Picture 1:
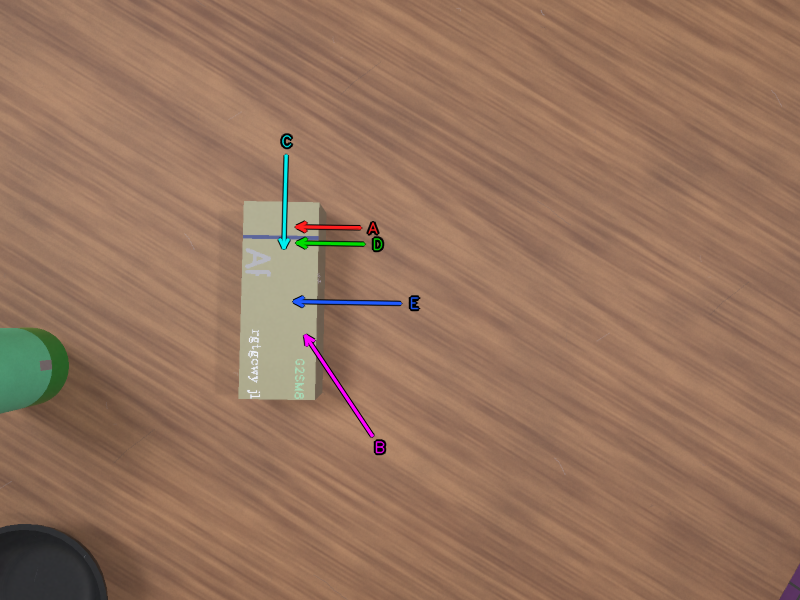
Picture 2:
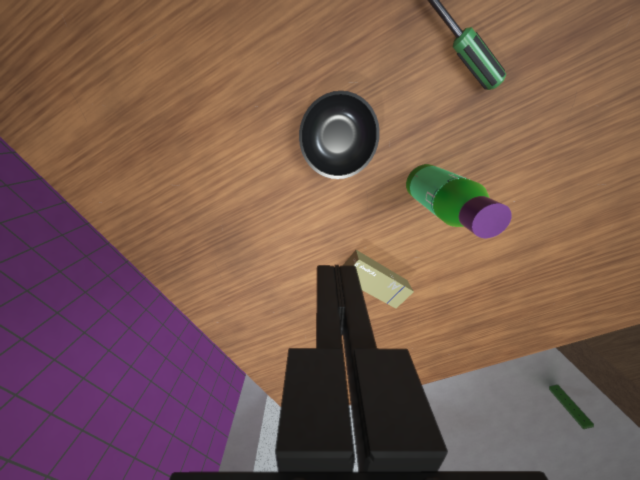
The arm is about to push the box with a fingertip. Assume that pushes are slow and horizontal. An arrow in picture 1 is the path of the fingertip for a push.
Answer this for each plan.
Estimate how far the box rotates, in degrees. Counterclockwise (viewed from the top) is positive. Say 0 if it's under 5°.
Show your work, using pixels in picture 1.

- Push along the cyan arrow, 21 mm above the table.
Center of mass: (284, 300)
Path: (286, 155) to (283, 247)
The line of the push goes through the center of mass.
That leaves almost no lever to turn it.
Answer: 0
